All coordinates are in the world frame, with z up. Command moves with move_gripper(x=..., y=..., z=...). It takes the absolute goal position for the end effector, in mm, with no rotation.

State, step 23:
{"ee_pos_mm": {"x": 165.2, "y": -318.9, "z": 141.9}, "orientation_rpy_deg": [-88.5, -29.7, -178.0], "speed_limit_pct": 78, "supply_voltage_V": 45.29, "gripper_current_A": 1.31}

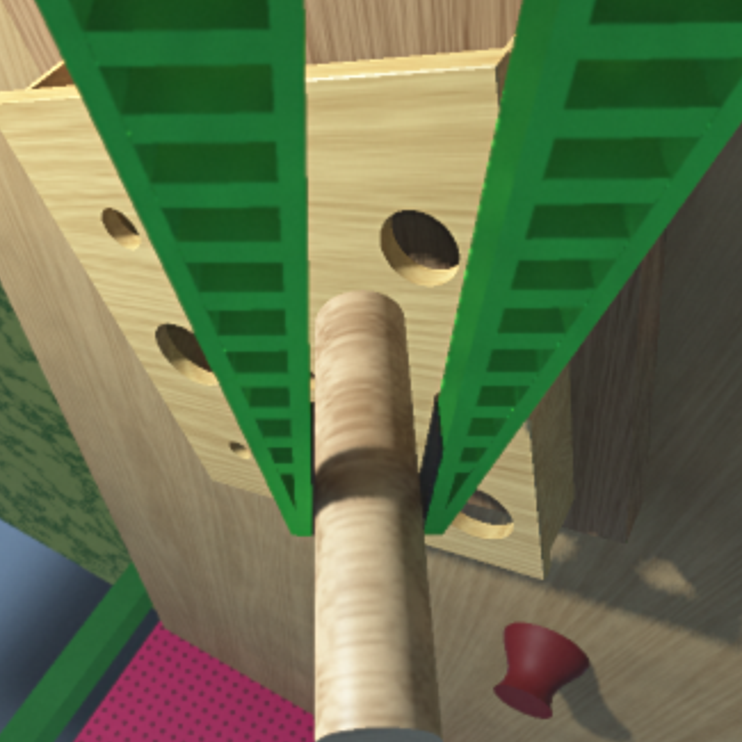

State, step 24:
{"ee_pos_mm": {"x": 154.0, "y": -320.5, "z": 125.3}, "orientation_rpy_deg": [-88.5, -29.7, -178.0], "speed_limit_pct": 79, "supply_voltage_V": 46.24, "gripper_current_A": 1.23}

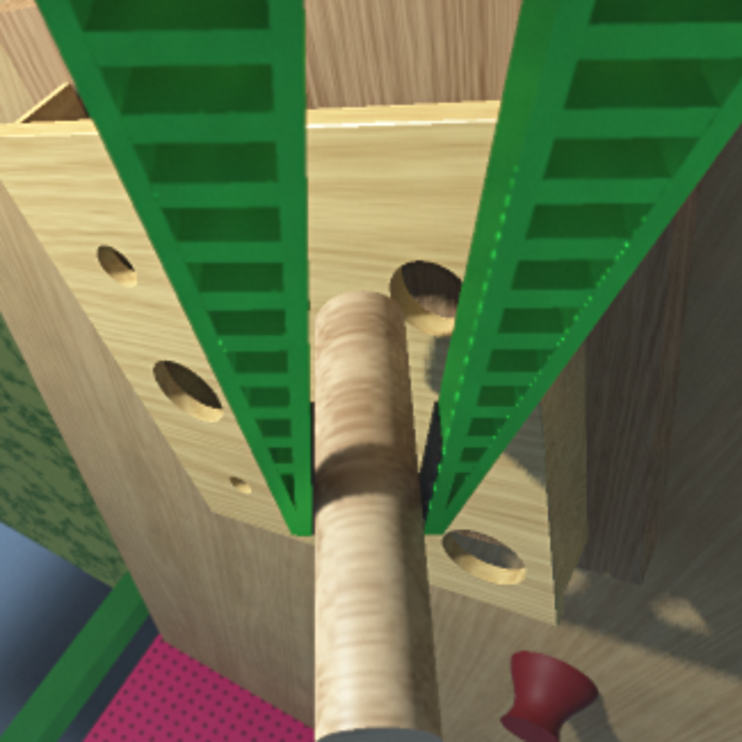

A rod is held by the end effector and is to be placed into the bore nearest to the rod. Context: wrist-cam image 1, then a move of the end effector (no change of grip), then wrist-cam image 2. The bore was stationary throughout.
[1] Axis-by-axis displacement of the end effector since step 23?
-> {"x": -11.2, "y": -1.6, "z": -16.6}
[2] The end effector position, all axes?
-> {"x": 154.0, "y": -320.5, "z": 125.3}
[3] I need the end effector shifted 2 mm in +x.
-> move_gripper(x=156.0, y=-320.5, z=125.3)
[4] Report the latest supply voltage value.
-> 46.24 V
